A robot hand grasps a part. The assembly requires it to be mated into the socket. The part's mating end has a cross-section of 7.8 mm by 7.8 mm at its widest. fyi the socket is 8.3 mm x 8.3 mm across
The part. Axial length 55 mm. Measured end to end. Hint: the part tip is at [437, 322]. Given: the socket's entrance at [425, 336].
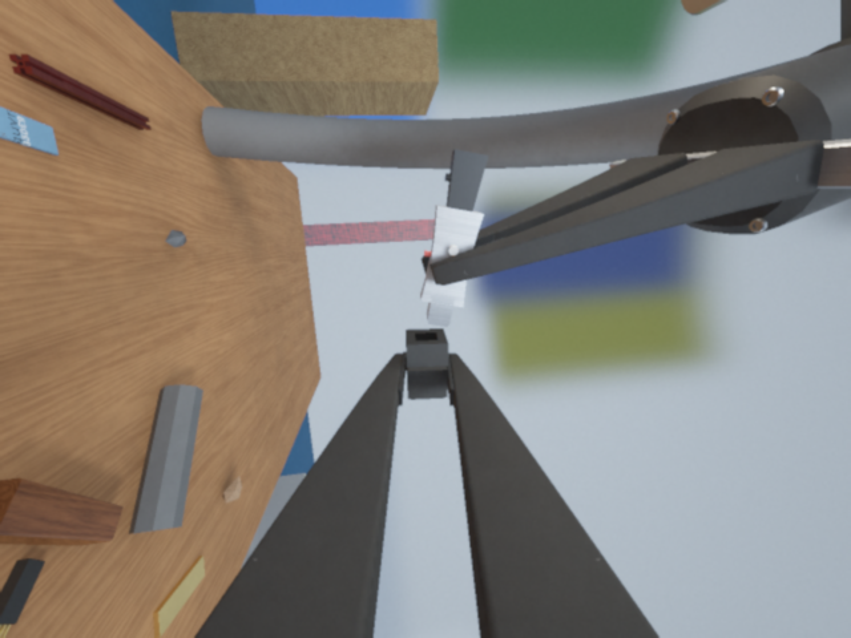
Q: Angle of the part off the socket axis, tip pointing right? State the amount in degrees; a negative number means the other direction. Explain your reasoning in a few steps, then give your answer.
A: Tip at [437, 322]
50 mm back along its center line: [466, 172]
If it were straight, that would be at [438, 169]
The difference has a component of 28.1 px right
At about 3.26 px/mm, that's 28.1 / 3.26 = 8.6 mm
Its tail end leans asin(8.6 / 50) = 10° that way, so its tip points left
So: -10
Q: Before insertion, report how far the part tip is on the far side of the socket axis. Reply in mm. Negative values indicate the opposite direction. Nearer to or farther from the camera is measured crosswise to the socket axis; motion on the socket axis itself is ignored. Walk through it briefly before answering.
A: Tip at [437, 322], socket at [425, 336]
Gap along the axis ≈ 8.2 mm
Pushed straight in, it lands at [436, 343]
Its miss has a component of 7.2 px towards the camera
Scale that way ≈ 1.06 px/mm
Offset = 7.2 / 1.06 = 6.8 mm
So: -6.8
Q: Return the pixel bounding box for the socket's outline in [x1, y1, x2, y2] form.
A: [414, 331, 437, 340]
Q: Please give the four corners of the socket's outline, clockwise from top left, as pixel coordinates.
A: [414, 332], [435, 331], [437, 340], [415, 340]
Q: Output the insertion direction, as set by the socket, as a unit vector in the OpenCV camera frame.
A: [0.00, 0.94, 0.34]
